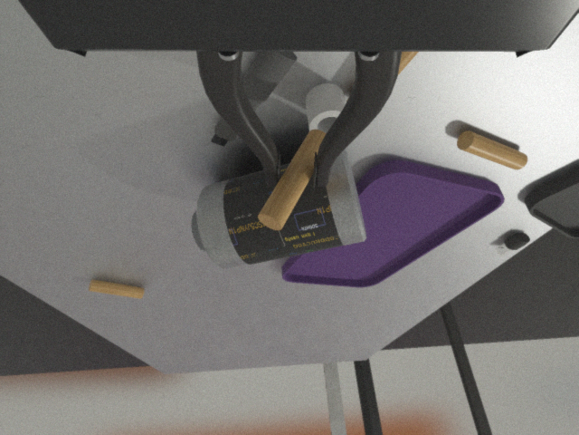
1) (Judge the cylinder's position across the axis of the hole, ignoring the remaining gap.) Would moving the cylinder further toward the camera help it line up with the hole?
Yes
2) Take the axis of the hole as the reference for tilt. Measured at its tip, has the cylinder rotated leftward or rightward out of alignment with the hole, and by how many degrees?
Rightward, 31°
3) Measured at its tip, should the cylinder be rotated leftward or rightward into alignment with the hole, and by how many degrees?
Leftward, 31°
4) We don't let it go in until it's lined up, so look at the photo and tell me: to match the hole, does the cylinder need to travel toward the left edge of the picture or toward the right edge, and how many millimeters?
Toward the right edge, 6.5 mm
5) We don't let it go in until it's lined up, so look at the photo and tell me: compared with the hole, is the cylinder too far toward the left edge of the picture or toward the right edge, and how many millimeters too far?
Toward the left edge, 6.5 mm
